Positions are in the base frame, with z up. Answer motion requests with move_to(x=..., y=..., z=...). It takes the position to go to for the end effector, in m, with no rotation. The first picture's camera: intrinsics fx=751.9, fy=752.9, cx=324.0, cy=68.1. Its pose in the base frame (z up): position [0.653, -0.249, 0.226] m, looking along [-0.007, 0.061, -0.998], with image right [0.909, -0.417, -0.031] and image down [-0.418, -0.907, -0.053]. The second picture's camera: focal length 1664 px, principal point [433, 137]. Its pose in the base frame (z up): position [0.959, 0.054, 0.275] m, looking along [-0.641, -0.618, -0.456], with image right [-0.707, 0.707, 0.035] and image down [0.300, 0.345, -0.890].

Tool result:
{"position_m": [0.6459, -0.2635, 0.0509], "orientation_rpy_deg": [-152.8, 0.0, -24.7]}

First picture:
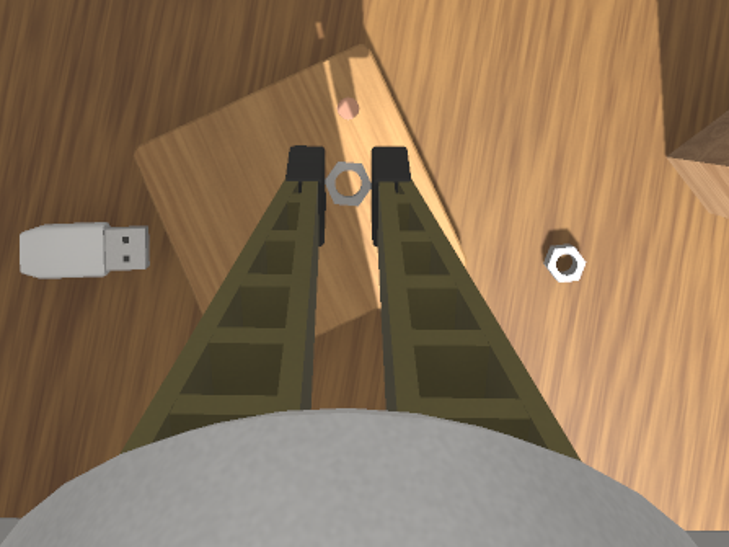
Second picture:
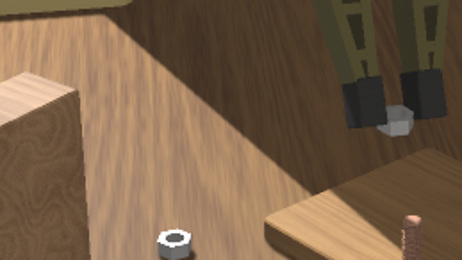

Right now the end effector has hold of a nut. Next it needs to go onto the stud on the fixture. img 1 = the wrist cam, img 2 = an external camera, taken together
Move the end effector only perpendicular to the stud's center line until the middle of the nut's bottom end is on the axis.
move_to(x=0.6532, y=-0.2477, z=0.0509)

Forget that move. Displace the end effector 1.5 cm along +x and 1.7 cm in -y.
move_to(x=0.6609, y=-0.2805, z=0.0509)

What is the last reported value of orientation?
[-152.8, 0.0, -24.7]
